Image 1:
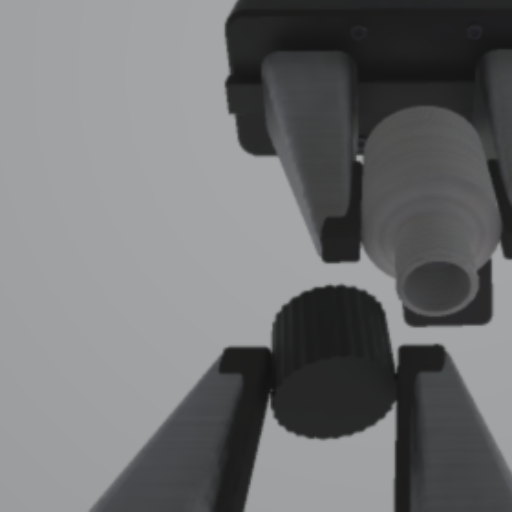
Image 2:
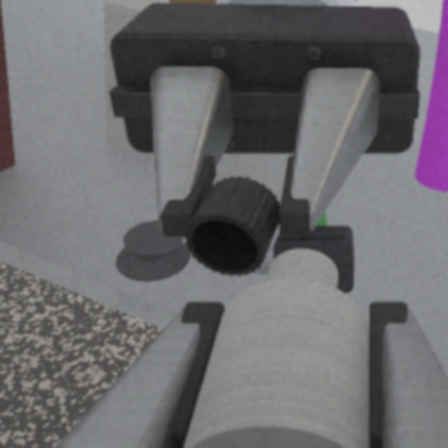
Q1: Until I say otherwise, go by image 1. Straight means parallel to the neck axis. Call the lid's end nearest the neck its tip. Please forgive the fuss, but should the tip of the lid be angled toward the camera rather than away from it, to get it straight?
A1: No
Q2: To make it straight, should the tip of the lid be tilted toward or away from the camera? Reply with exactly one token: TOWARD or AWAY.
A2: AWAY
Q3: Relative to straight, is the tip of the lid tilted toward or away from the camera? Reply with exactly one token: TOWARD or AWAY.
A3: TOWARD
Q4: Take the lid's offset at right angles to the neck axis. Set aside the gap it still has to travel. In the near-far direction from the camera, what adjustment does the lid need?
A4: Move it nearer the camera.
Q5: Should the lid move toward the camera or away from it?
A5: toward
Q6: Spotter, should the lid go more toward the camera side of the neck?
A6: Yes
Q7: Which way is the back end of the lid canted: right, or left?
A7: It's canted right.
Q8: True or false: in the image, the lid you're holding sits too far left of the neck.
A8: True
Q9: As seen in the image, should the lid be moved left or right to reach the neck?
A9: Right
